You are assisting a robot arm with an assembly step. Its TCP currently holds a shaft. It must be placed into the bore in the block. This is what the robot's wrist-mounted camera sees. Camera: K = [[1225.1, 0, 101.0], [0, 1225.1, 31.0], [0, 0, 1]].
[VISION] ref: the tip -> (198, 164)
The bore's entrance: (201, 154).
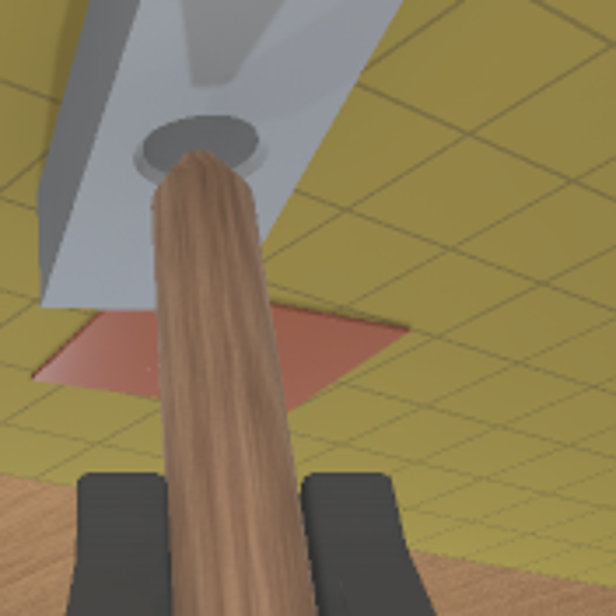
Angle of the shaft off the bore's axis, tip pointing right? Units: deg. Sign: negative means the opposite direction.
1
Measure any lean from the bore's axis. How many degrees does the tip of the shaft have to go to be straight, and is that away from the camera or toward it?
17°, toward the camera
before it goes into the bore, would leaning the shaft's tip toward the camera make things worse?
no
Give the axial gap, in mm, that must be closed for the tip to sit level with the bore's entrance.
6 mm
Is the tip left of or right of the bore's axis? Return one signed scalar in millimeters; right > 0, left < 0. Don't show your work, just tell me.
-1
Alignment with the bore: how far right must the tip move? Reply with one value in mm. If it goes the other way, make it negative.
1
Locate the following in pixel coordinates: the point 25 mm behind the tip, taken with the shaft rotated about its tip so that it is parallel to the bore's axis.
(219, 318)
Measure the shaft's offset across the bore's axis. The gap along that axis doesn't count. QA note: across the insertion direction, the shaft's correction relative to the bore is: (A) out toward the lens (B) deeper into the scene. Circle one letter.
B
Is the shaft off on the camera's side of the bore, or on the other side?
the camera's side
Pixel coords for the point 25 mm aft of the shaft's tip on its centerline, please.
(210, 287)
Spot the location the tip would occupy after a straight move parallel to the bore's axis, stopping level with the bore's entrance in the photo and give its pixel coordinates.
(194, 131)
